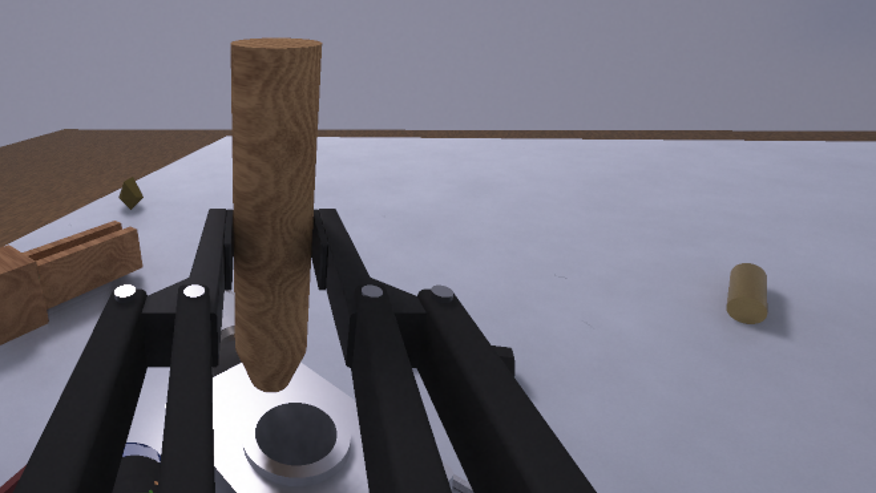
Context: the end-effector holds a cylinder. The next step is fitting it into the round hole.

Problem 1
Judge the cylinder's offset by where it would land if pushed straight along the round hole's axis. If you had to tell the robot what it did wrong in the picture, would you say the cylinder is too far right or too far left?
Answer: I'd say it's too far left.

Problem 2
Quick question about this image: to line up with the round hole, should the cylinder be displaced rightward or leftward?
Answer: It should be displaced rightward.

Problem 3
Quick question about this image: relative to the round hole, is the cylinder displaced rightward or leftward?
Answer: It's displaced leftward.

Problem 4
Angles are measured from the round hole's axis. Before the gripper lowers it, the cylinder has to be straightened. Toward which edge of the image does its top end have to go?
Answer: Left

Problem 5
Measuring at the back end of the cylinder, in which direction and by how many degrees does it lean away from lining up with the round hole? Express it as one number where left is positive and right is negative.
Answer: -4°

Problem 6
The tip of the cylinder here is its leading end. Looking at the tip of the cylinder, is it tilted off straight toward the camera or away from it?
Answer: Away

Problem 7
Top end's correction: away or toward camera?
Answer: away

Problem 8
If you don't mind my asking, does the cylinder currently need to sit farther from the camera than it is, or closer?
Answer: closer

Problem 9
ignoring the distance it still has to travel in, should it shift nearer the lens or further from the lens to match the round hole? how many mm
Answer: nearer the lens, 14 mm
